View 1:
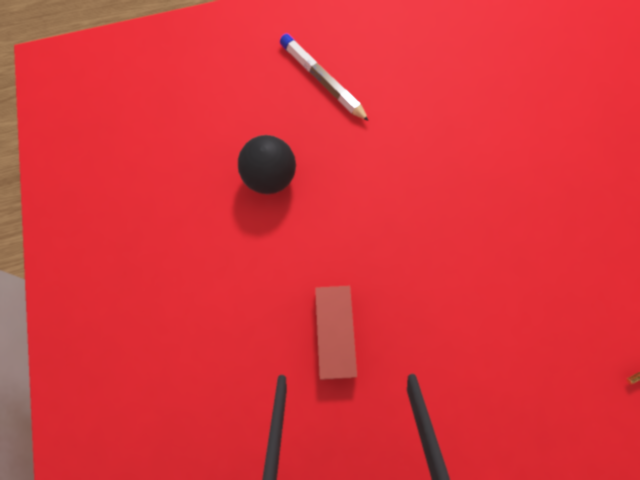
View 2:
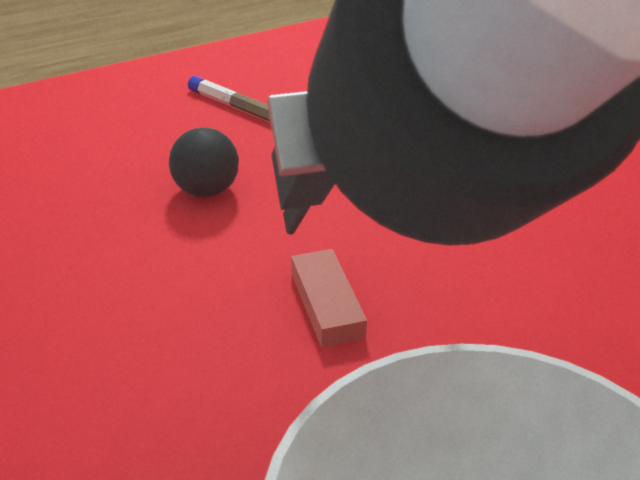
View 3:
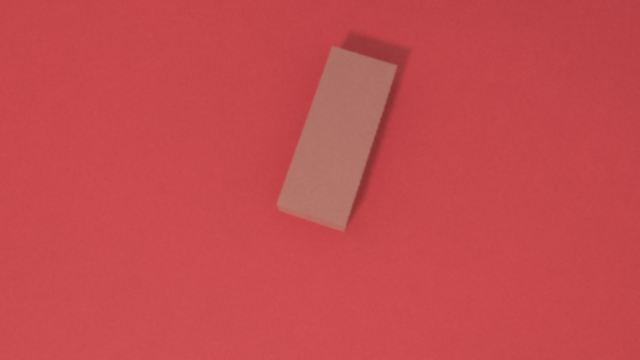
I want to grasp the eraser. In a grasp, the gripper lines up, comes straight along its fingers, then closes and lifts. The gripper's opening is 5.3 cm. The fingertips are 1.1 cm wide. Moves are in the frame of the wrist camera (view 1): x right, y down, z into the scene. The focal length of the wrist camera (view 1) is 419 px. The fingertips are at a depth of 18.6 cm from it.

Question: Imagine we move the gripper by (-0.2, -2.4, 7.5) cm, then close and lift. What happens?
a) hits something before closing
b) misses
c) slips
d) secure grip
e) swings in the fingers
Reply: b

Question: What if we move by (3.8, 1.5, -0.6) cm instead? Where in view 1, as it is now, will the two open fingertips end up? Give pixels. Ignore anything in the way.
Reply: (375, 421) and (498, 421)

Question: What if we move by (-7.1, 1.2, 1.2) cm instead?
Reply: (137, 400) and (249, 399)
